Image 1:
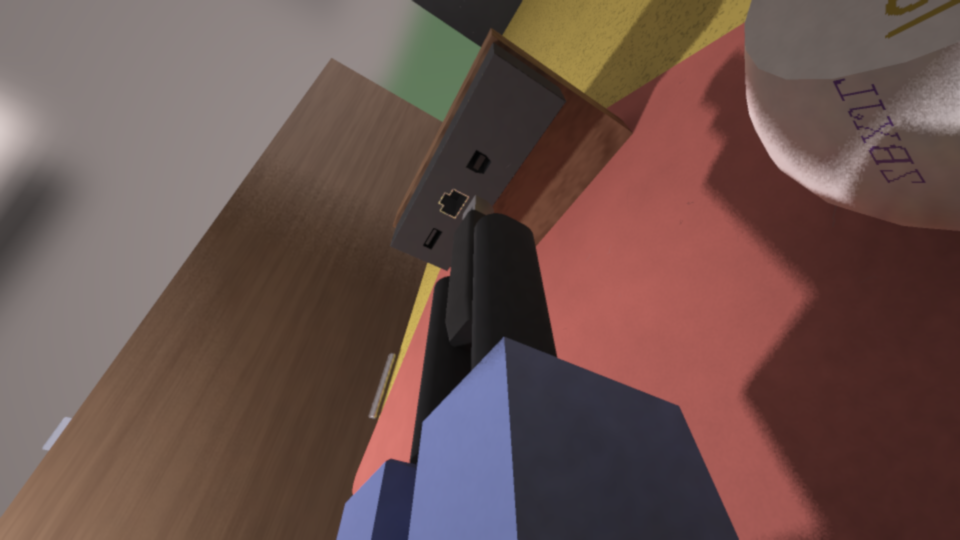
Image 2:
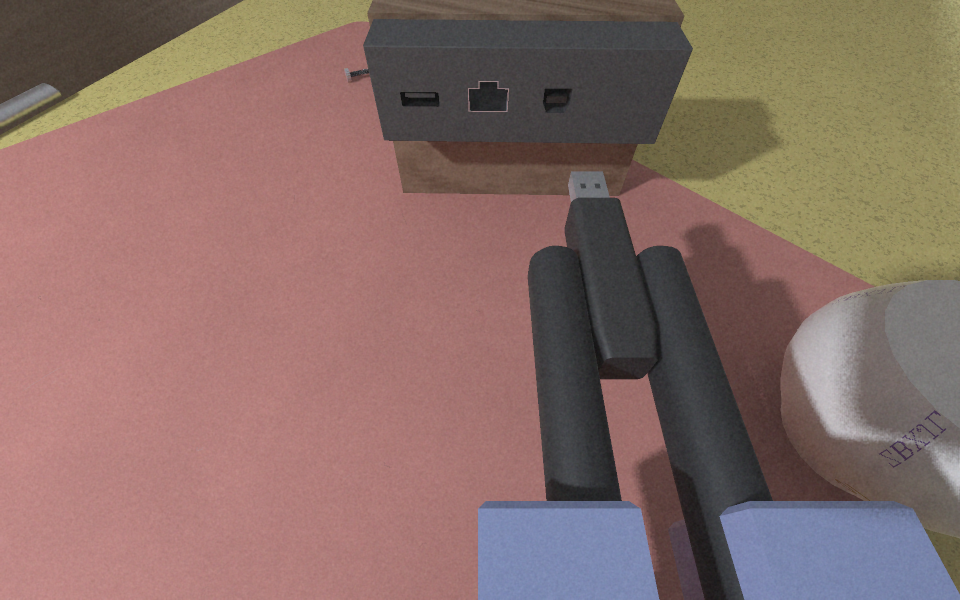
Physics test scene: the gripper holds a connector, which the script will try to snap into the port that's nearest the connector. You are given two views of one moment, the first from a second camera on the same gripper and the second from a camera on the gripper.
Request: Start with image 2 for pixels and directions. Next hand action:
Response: Shift the connector 3.5 mm left. Then slide it straight in.
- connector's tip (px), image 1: (479, 209)
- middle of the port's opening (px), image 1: (479, 163)
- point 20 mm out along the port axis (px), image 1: (478, 187)
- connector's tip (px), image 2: (583, 182)
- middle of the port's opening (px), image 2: (556, 101)
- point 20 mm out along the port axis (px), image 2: (562, 138)
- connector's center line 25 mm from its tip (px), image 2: (599, 255)
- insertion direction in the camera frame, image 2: [0.02, -0.82, 0.57]
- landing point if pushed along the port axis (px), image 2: (567, 96)
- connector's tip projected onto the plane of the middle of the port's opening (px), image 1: (480, 155)
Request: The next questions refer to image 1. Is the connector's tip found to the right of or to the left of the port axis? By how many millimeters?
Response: 0.4 mm right
